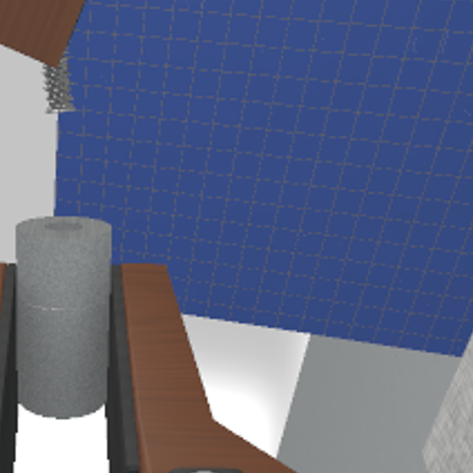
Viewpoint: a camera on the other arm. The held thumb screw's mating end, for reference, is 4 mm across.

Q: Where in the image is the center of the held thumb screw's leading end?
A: [60, 112]
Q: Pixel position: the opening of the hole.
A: [63, 226]
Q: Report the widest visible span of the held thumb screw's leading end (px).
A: 31 px
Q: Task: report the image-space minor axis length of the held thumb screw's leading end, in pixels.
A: 1 px
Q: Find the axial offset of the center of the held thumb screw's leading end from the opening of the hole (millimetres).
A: 14 mm
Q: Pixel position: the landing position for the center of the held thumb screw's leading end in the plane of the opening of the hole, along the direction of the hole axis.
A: [59, 219]
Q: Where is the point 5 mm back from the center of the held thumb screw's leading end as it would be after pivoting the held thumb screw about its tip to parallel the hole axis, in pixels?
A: [61, 71]
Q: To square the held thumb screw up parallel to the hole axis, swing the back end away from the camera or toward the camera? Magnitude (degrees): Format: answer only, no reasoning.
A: toward, 2 deg
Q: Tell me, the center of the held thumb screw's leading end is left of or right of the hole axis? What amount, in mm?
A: left, 1 mm
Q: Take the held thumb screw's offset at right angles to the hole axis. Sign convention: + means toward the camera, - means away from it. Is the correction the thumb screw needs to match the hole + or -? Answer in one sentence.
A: The correction is +.
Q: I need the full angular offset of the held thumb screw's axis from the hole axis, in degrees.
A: 6 deg
